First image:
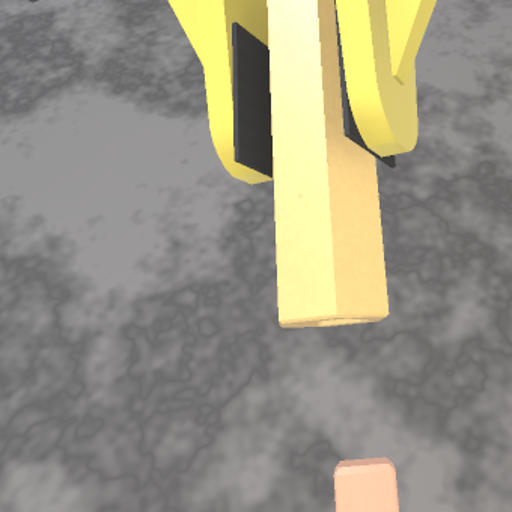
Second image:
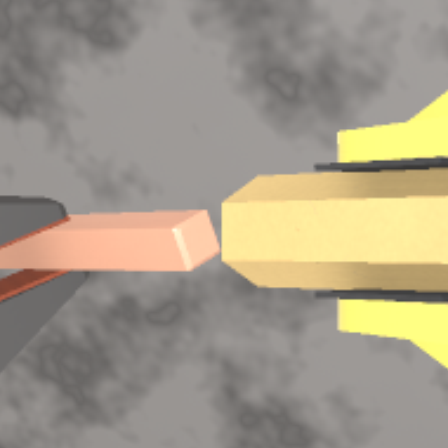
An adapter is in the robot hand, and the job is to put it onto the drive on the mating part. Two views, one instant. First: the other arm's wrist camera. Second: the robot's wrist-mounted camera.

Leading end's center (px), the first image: [332, 322]
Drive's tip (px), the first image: [363, 462]
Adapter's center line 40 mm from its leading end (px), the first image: [313, 6]
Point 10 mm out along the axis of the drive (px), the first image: [356, 364]
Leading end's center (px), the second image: [256, 231]
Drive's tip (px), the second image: [200, 240]
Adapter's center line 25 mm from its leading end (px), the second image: [411, 230]
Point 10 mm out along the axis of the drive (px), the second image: [251, 239]
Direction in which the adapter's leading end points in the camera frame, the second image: [-0.75, 0.04, 0.66]
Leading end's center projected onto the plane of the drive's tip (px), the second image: [180, 232]
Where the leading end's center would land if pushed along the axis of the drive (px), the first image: [341, 467]
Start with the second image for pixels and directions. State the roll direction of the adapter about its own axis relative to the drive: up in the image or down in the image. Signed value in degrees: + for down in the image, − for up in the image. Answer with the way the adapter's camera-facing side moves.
-24
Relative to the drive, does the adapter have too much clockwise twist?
Yes.
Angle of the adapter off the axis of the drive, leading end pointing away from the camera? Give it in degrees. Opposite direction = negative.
0
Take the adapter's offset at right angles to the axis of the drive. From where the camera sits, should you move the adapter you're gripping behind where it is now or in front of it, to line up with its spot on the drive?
Behind
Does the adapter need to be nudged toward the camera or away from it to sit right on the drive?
Away from it
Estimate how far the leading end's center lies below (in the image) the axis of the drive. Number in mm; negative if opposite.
-1
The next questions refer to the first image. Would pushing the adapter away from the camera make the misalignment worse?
No
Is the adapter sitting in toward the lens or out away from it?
in
